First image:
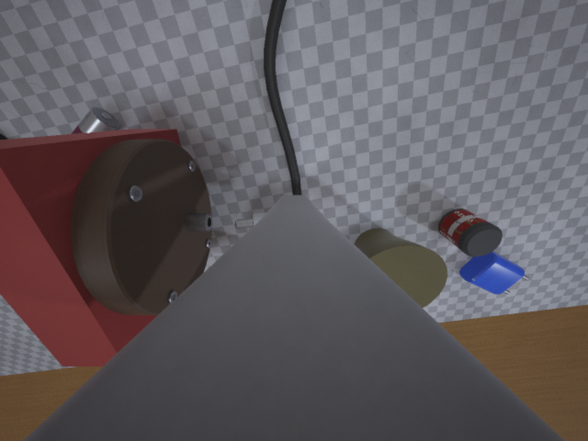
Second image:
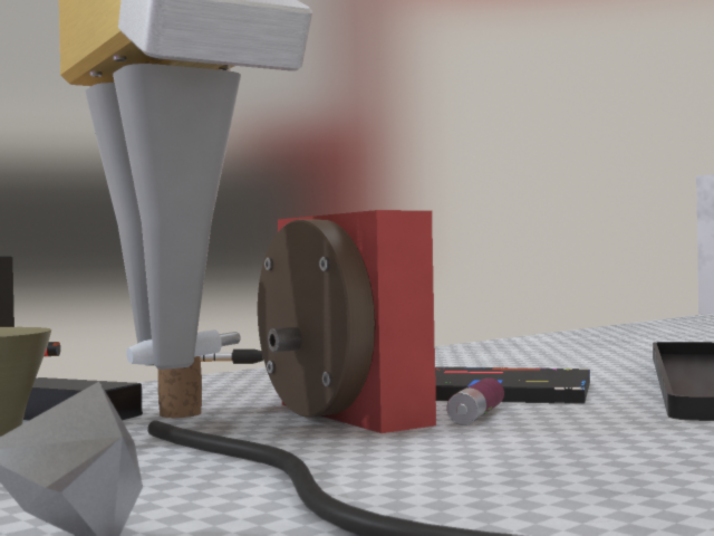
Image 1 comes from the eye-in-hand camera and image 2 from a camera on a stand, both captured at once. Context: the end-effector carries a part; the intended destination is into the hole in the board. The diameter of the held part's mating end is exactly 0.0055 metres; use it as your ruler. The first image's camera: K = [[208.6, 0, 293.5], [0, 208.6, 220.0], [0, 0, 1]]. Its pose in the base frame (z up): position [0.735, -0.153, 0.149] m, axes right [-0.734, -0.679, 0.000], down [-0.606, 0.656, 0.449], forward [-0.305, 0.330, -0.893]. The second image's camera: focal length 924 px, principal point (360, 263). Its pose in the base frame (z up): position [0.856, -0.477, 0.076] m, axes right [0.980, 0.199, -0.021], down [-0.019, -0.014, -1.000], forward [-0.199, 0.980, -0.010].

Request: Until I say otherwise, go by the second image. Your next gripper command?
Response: Swing the part's back end 5° up in the image and 4° farther from the camera, pivoting on its leading end. Move the part 2.4 mm down in the image. Then slide it straight in.
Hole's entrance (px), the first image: (209, 222)
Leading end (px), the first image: (236, 224)
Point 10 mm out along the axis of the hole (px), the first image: (226, 222)
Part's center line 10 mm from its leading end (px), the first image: (253, 222)
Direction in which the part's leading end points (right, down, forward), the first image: [-0.99, 0.10, -0.04]
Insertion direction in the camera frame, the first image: [-1.00, 0.00, 0.00]
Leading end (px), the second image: (238, 337)
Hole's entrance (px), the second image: (272, 340)
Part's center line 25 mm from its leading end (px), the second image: (186, 346)
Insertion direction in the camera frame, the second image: [0.85, -0.02, 0.52]
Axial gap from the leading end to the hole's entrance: 16.6 mm
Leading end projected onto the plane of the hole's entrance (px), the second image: (272, 334)
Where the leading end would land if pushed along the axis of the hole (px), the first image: (207, 224)
